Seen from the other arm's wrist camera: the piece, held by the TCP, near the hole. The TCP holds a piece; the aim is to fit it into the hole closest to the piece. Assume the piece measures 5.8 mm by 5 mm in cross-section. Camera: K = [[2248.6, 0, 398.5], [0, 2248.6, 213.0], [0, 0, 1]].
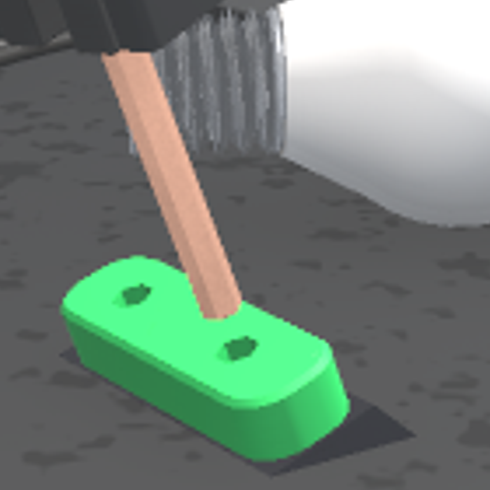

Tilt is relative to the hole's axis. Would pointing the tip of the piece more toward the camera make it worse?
Yes
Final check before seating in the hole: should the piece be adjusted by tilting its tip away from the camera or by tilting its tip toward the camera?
It should be adjusted by tilting its tip 3° away from the camera.
